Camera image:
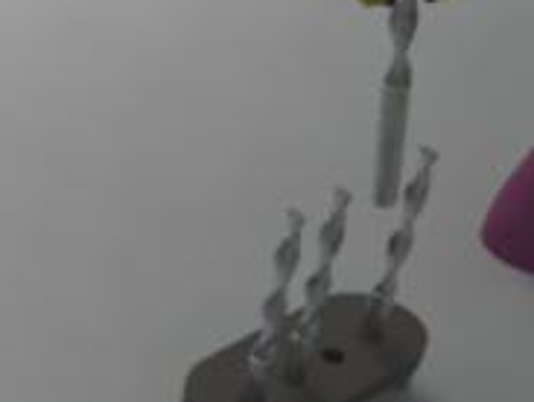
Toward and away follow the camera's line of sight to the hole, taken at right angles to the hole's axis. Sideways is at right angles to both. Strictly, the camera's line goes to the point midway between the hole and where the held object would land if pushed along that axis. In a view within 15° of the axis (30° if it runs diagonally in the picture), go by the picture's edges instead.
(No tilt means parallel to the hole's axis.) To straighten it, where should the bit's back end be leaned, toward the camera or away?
It should be leaned away from the camera.
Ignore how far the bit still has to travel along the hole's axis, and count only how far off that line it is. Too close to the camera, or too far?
Too far.
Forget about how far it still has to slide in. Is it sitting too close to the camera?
No
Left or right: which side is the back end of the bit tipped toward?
Left
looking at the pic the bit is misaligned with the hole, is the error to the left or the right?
to the right
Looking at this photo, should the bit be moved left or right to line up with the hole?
It should be moved left.
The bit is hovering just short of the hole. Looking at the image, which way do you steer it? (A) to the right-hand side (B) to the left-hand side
B
